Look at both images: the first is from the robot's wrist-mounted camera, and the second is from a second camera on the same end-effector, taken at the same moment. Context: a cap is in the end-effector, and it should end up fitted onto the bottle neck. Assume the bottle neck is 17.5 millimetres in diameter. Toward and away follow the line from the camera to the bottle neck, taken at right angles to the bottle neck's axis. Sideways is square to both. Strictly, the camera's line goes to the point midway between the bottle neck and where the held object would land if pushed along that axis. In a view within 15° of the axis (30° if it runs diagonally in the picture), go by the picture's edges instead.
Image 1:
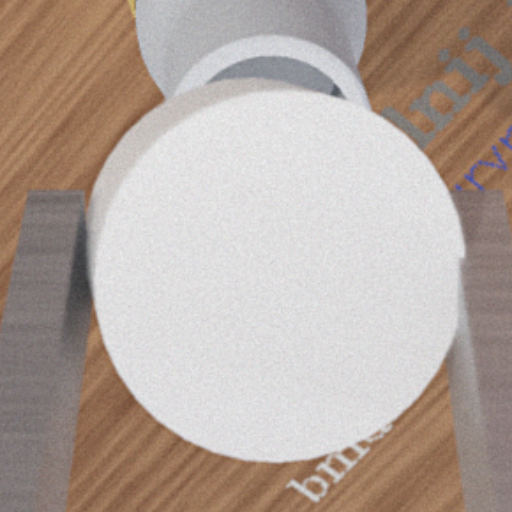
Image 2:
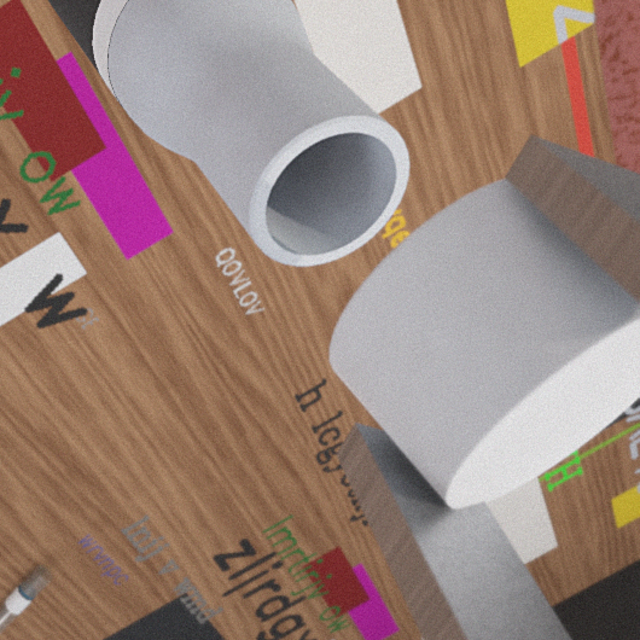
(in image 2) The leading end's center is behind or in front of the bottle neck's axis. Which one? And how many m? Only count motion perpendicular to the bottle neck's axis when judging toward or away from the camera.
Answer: In front, 0.0017 m
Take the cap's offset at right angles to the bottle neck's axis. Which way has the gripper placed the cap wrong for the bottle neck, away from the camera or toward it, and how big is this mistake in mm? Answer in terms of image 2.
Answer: Toward the camera, 1.7 mm.
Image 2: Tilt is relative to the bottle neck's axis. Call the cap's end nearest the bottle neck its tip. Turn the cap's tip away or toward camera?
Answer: away
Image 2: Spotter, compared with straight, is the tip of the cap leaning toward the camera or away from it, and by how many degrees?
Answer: Toward the camera, 17°
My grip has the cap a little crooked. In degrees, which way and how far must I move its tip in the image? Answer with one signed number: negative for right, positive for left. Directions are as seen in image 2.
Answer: -2°
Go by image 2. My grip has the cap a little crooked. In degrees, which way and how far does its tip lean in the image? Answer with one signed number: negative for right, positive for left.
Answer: 2°
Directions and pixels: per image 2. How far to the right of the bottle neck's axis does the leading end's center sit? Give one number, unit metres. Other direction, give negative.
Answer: 0.0021
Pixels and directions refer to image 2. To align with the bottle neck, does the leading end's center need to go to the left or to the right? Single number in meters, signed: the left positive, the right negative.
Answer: 0.0021
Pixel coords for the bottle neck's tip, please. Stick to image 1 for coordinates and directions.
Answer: (269, 137)
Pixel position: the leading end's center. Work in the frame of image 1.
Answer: (248, 241)
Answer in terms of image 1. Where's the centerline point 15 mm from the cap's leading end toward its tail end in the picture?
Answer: (282, 278)
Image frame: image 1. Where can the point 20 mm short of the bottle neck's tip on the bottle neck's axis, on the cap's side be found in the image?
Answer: (285, 240)
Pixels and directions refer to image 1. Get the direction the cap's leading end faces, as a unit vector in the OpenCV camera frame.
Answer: [-0.16, -0.12, 0.98]
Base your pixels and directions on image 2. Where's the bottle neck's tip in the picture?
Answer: (331, 196)
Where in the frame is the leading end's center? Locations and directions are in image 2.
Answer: (441, 281)
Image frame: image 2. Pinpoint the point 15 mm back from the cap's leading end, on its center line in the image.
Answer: (568, 410)
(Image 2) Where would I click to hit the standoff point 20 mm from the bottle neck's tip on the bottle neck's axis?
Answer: (438, 316)
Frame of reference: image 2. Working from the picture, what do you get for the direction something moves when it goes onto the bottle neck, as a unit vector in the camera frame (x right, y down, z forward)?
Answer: [-0.27, -0.61, 0.74]
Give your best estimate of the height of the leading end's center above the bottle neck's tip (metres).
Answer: 0.0186 m
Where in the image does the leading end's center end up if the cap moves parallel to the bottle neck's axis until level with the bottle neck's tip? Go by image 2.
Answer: (339, 172)
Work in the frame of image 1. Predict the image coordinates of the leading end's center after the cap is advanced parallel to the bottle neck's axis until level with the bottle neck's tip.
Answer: (238, 144)
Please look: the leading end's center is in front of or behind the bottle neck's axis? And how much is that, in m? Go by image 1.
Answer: Behind, 0.0003 m
